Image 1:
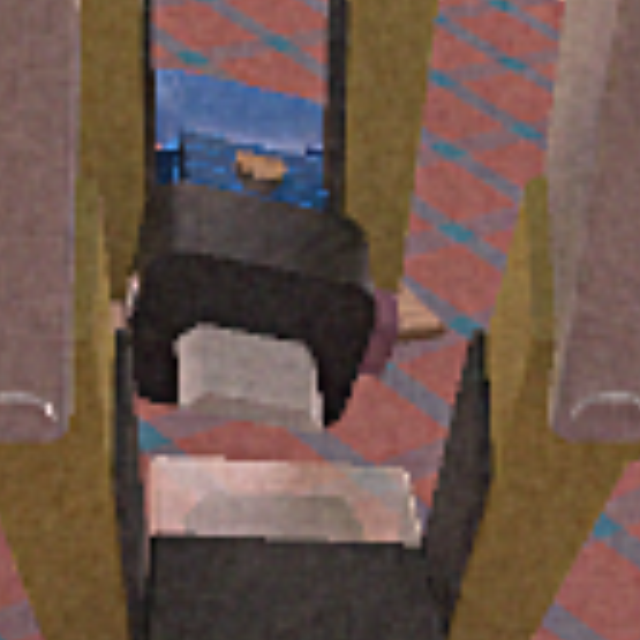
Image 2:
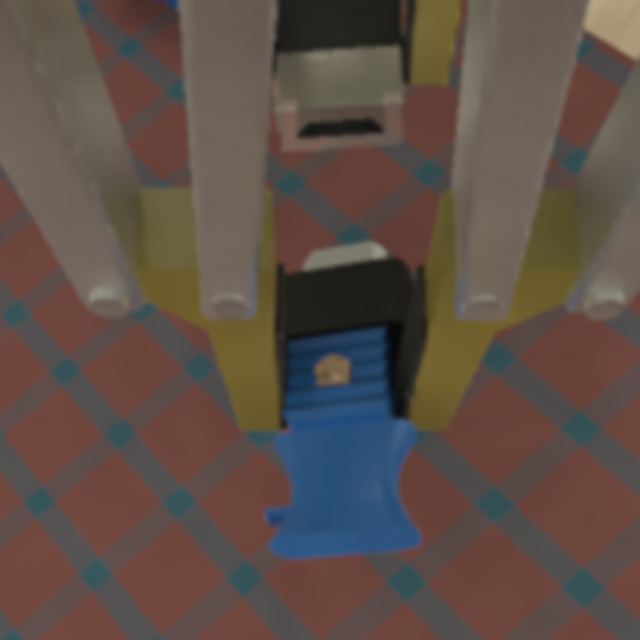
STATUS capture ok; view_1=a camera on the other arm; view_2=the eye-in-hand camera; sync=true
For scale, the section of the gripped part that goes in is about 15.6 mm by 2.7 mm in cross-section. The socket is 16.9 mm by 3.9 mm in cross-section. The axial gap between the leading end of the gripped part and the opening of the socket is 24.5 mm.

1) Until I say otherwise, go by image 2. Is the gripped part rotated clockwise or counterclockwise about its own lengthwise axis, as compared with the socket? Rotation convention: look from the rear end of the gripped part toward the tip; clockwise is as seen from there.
counterclockwise
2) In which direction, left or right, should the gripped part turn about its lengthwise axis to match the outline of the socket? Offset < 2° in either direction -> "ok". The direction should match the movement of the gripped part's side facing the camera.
right
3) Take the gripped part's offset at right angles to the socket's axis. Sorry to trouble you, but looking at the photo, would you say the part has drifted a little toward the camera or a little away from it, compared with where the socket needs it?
away
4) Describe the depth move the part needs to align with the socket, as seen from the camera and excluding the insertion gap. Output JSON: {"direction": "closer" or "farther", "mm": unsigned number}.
{"direction": "closer", "mm": 3.4}
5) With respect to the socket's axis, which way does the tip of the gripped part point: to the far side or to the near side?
far side
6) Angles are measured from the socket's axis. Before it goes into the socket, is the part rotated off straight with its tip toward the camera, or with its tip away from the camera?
It's rotated with its tip away from the camera.
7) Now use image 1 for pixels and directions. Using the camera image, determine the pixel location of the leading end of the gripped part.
(254, 411)
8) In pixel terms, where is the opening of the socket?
(274, 512)
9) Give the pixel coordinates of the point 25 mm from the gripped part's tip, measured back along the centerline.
(244, 275)
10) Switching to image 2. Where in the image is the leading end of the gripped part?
(343, 251)
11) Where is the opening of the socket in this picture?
(340, 128)
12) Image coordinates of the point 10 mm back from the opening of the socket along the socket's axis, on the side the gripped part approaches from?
(340, 172)
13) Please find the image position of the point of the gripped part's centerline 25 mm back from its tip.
(343, 363)
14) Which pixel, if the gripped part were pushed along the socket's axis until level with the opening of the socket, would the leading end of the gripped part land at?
(342, 141)
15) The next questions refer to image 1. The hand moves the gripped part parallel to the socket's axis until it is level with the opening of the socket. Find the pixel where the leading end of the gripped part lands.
(268, 543)
